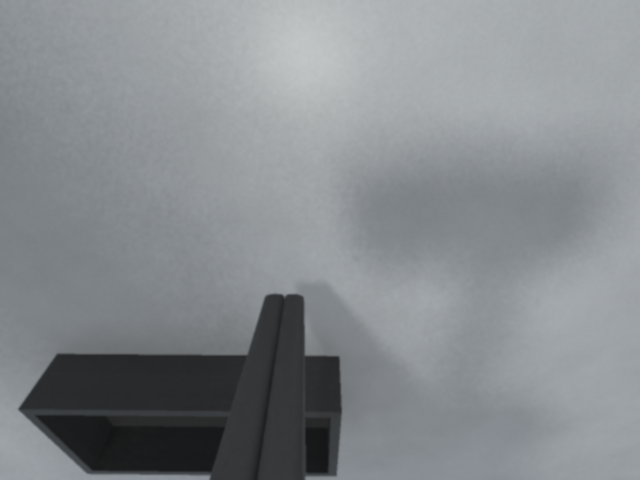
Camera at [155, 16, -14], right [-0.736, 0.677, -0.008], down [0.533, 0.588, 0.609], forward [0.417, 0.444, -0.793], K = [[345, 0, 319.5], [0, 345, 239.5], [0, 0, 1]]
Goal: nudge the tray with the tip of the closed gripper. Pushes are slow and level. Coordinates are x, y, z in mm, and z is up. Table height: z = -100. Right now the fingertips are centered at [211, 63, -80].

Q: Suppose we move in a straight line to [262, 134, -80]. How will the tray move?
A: It slides, and turns clockwise by about 25° (seen from above).
